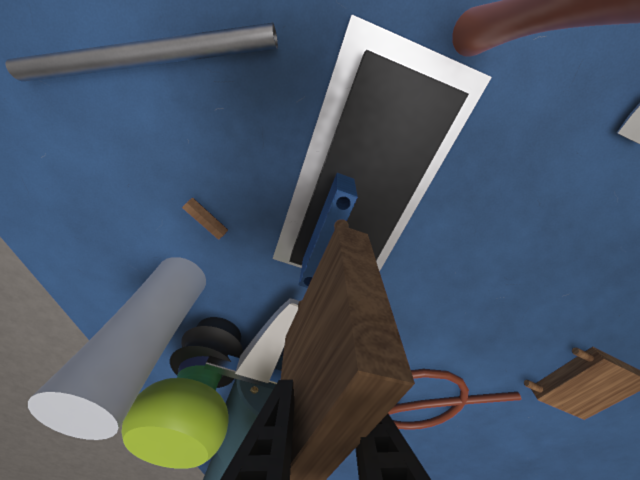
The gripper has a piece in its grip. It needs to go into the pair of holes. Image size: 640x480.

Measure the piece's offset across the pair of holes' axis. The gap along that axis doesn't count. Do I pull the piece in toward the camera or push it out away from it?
Pull it in toward the camera, 5 mm.

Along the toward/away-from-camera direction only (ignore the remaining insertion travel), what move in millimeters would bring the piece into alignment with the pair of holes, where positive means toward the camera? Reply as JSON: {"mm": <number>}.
{"mm": 5}
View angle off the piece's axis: 37°

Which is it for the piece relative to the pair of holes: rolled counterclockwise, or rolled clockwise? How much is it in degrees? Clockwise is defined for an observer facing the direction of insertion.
Clockwise, 1°
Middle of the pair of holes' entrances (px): (325, 245)

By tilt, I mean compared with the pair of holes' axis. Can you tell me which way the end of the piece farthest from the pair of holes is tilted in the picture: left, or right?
Right

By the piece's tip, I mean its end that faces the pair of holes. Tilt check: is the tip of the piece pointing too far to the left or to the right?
left

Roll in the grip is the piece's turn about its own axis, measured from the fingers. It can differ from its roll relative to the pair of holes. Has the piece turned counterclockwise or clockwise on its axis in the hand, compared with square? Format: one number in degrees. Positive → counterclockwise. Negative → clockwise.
-22
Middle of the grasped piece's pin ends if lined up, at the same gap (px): (324, 258)
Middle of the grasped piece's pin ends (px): (321, 267)
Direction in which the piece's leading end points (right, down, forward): [-0.01, -0.52, 0.86]
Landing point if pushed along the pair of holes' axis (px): (322, 254)
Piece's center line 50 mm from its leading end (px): (323, 371)
